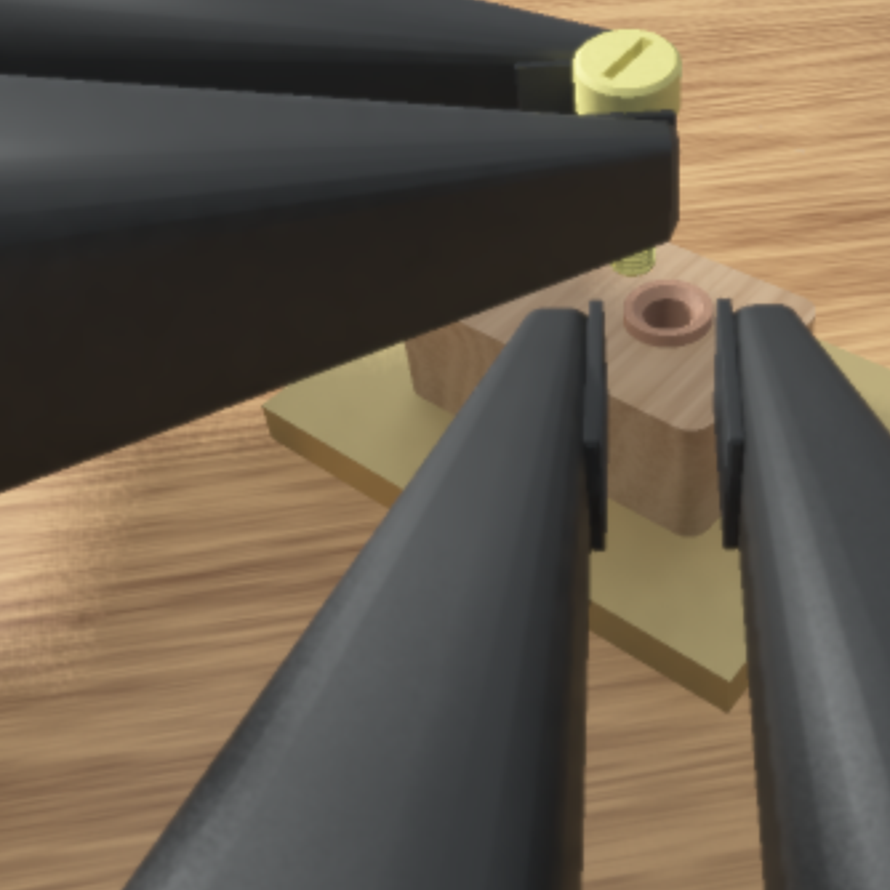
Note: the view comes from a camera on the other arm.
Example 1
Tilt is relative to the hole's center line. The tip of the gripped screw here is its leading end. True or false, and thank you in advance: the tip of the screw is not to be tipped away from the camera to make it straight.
True
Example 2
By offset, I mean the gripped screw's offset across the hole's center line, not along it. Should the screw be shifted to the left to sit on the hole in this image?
No
